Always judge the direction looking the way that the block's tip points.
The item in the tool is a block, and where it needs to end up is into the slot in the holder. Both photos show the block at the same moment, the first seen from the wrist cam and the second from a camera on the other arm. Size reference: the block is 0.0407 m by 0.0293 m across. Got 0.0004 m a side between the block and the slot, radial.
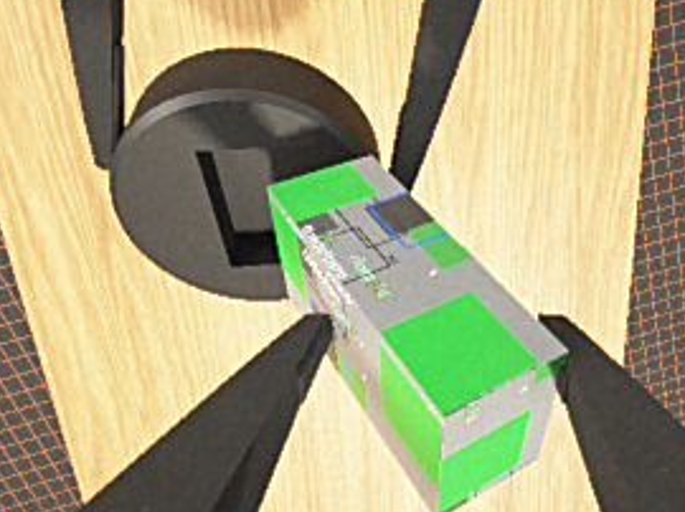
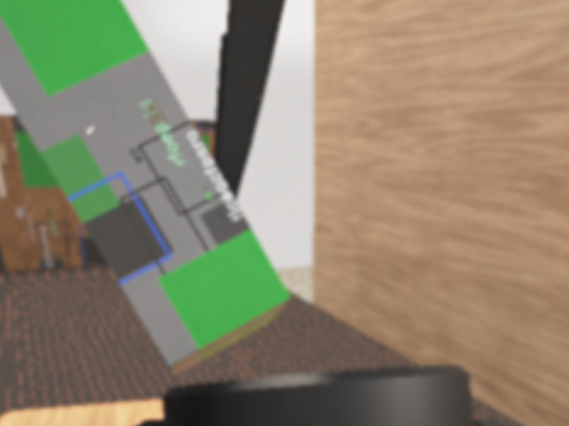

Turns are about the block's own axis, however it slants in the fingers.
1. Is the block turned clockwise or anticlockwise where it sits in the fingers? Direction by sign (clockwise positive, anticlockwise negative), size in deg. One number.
2.4
